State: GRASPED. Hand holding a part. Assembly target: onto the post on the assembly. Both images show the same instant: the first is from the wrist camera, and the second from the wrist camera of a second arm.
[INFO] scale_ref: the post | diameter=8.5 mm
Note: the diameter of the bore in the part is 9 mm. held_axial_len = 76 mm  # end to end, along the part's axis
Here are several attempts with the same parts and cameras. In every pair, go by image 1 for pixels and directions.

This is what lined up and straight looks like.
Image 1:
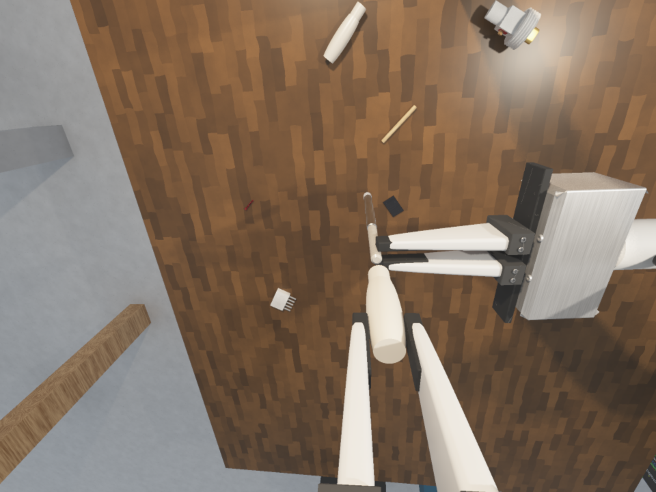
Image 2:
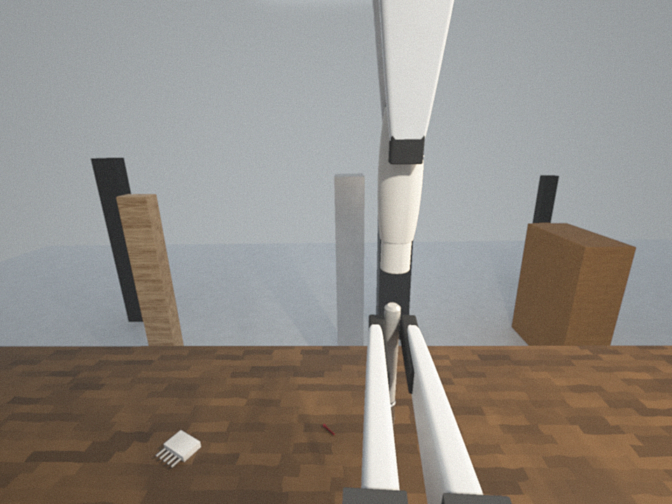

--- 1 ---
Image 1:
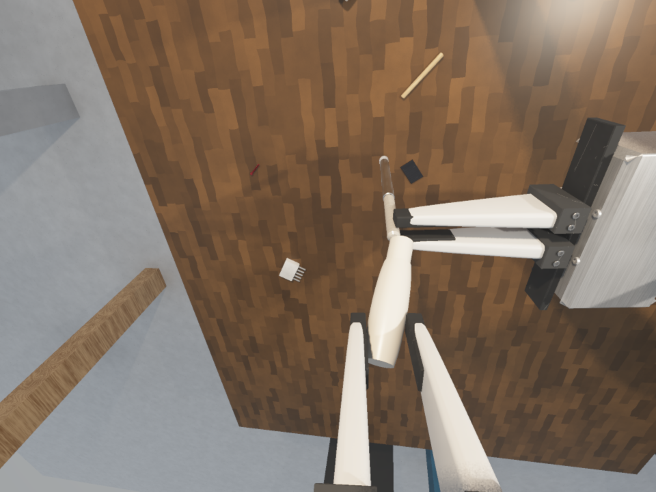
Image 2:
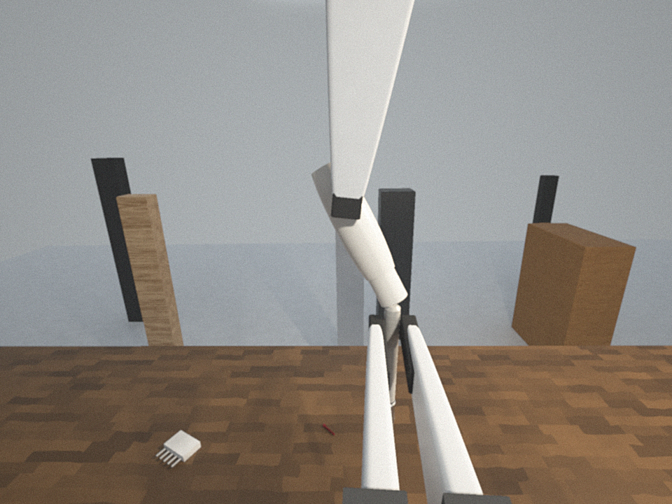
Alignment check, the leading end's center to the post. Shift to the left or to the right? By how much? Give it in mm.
left, 4.5 mm
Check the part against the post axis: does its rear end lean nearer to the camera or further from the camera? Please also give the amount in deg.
further, 26 degrees
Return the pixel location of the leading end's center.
(401, 241)
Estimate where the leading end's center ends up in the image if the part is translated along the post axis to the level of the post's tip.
(401, 237)
